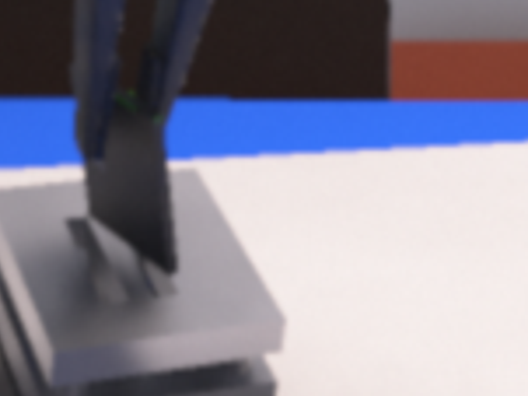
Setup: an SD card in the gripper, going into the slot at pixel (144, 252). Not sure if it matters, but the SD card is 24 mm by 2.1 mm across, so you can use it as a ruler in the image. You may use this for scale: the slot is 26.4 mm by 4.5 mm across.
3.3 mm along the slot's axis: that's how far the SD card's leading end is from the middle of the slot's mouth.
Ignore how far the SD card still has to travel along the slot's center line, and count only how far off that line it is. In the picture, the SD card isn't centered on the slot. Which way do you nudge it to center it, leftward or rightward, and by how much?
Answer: Rightward, 2.1 mm
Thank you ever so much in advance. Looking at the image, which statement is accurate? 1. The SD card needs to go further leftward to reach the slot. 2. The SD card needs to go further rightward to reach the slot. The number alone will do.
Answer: 2
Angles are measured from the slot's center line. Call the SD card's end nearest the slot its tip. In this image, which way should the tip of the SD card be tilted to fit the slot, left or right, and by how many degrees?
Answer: Left, 9.8 degrees
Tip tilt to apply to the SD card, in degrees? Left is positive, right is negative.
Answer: +9.8°
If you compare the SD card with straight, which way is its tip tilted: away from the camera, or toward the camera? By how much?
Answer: Away from the camera, 3.9 degrees
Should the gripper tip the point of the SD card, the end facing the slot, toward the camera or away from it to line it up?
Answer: Toward the camera
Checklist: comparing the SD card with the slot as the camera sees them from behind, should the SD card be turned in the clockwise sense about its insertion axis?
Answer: Yes
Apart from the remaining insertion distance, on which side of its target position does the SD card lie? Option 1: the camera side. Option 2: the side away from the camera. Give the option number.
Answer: 1
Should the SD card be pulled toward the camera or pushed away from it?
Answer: pushed
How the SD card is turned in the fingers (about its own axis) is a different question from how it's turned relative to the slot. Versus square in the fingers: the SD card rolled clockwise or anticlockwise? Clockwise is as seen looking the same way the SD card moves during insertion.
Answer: Anticlockwise
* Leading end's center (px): x=132, y=244
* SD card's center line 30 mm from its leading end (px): x=116, y=99
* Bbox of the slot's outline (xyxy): [110, 210, 179, 297]
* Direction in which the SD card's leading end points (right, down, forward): [0.04, 0.90, 0.44]
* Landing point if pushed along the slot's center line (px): x=131, y=260
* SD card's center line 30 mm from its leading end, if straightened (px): x=148, y=93
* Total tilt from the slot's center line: 10.5 deg
